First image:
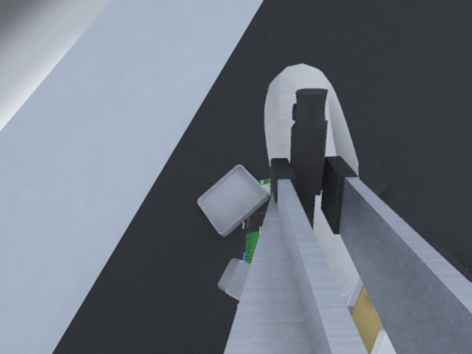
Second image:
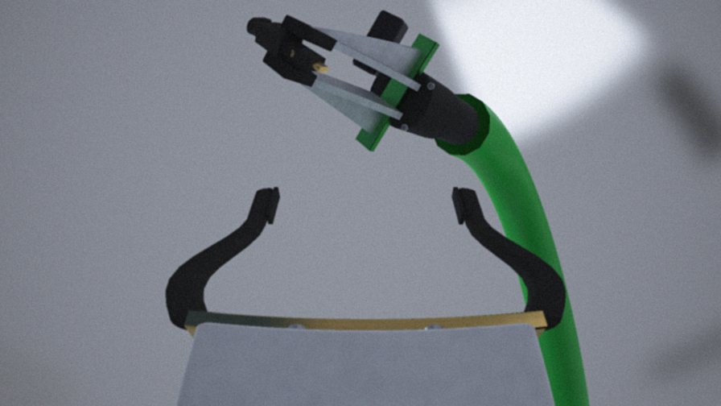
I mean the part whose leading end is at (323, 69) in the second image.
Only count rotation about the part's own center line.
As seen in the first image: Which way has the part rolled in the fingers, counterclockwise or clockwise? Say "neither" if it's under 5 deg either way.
clockwise
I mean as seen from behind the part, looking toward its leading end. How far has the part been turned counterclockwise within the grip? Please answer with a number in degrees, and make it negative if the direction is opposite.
-18
